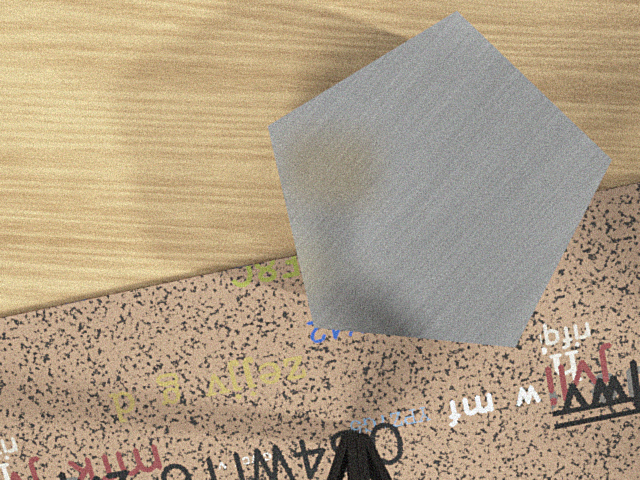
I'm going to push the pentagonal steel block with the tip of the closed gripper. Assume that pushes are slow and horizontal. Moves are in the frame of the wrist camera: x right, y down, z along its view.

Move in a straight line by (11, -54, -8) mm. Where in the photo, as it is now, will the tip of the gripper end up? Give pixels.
(394, 272)

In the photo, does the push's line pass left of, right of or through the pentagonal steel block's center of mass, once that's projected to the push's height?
Through it

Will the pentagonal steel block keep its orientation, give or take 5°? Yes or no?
Yes
